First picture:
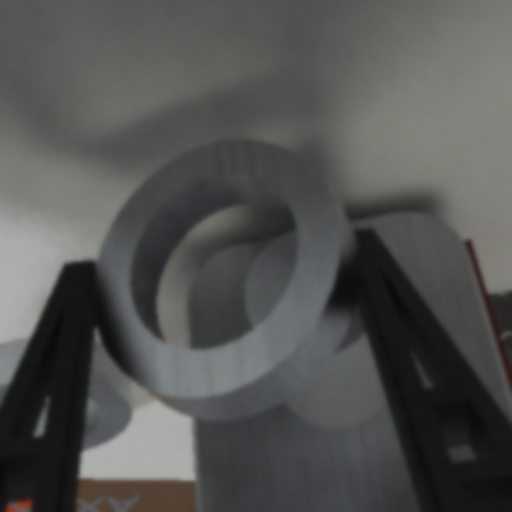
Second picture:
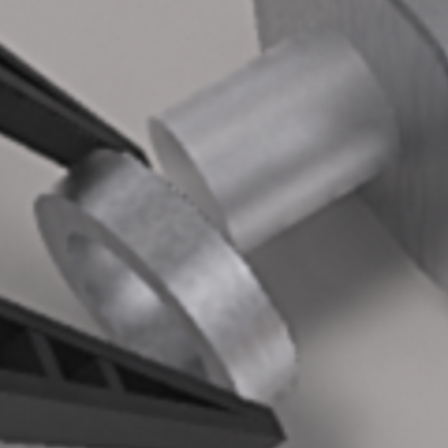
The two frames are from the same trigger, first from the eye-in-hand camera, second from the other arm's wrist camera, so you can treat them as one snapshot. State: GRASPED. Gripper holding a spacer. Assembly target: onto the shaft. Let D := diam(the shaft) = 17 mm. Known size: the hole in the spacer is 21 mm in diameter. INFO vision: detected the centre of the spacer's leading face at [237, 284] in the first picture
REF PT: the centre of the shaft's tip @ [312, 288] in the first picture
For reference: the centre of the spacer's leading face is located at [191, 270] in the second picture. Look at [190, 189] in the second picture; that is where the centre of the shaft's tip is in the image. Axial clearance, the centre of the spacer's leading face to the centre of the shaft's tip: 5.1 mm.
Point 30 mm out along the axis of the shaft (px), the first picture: [268, 144]
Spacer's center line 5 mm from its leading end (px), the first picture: [220, 266]
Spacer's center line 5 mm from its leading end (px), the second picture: [154, 302]
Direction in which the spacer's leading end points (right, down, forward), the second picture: [0.68, -0.63, 0.37]
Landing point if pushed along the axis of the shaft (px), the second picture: [234, 244]
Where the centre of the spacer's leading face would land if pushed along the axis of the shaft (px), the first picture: [245, 305]
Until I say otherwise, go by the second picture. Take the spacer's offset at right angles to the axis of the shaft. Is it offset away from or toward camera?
Toward
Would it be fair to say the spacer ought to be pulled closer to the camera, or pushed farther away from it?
pushed
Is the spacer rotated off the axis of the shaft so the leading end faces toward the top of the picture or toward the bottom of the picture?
Up
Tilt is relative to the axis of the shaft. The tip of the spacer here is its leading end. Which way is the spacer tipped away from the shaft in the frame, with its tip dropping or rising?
rising
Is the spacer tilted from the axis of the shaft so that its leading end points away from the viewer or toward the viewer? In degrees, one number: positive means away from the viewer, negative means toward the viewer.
7
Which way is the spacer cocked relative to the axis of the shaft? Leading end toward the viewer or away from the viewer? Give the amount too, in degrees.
7° away
